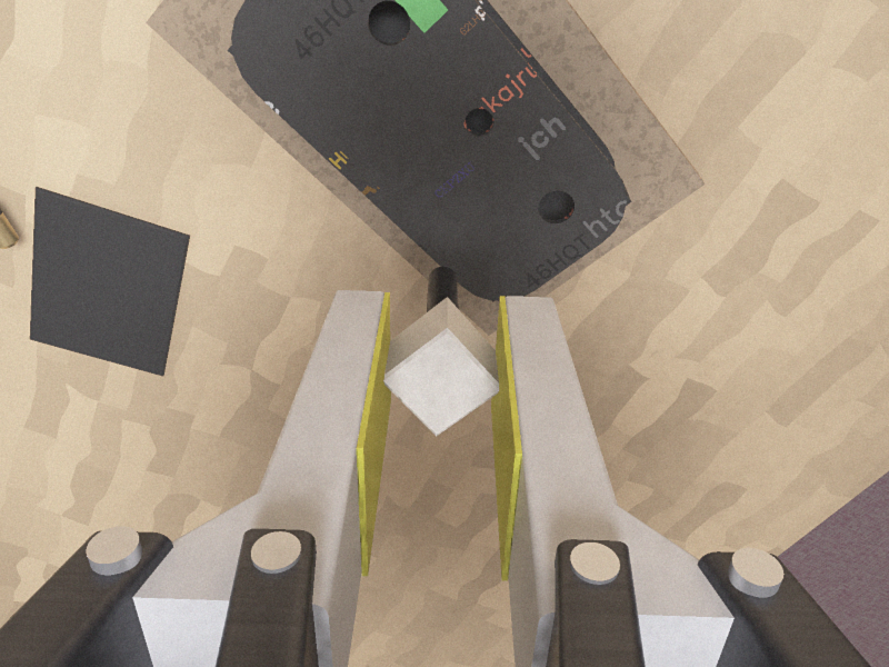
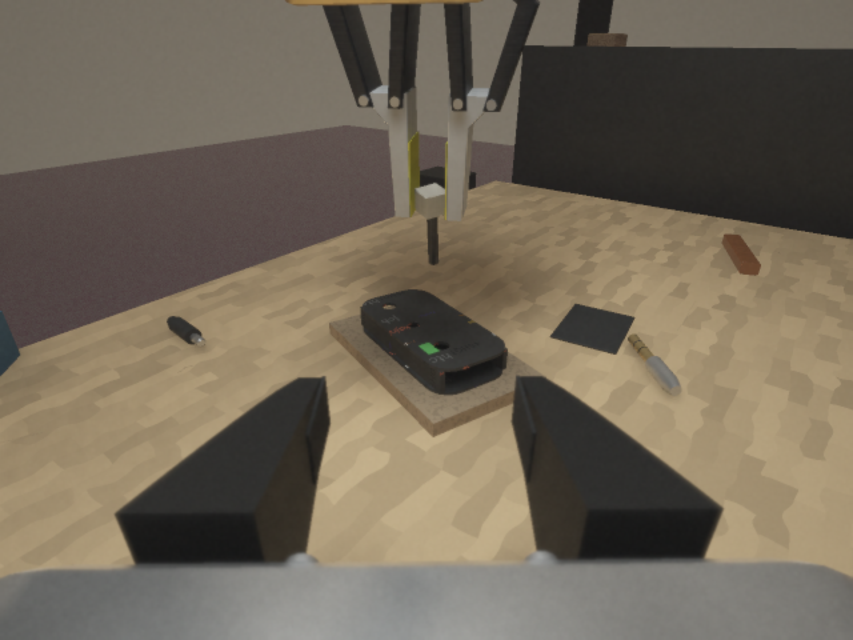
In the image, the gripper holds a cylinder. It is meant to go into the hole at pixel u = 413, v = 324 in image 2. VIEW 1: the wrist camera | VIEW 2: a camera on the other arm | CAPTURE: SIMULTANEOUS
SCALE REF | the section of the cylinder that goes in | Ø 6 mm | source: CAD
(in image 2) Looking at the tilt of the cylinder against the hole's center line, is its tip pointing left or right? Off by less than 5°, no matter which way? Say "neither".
neither
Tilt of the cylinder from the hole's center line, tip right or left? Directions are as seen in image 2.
right
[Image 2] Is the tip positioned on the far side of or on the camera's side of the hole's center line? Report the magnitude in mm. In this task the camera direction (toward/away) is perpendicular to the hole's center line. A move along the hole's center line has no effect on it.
21 mm to the far side
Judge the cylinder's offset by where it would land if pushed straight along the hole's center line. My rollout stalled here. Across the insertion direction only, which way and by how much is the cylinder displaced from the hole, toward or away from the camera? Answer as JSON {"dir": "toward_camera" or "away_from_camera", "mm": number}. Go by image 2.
{"dir": "away_from_camera", "mm": 21}
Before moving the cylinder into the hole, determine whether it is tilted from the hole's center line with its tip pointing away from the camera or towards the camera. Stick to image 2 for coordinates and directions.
away
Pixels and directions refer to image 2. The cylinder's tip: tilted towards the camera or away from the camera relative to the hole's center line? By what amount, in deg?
11° away
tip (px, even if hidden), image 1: [442, 278]
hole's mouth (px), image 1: [479, 122]
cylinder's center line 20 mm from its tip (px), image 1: [442, 318]
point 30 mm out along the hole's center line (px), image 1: [482, 181]
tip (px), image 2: [433, 263]
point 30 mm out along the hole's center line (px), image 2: [413, 275]
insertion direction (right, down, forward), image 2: [-0.01, 0.88, 0.48]
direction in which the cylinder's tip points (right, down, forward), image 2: [0.03, 0.77, 0.63]
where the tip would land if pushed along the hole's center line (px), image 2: [432, 308]
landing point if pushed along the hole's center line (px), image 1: [444, 213]
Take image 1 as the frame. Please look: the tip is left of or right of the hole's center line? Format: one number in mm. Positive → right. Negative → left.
-8
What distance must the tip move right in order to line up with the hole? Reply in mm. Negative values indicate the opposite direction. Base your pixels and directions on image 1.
8
